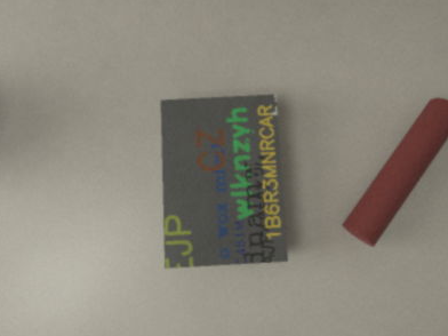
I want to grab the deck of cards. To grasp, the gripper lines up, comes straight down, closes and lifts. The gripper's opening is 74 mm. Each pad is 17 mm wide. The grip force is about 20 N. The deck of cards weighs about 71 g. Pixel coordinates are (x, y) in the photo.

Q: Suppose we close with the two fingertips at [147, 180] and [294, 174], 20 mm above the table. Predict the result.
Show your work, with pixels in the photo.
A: Way in: clear.
Between the pads: nothing. They close 3 mm short of it.
Answer: The fingers miss it, and close on air.
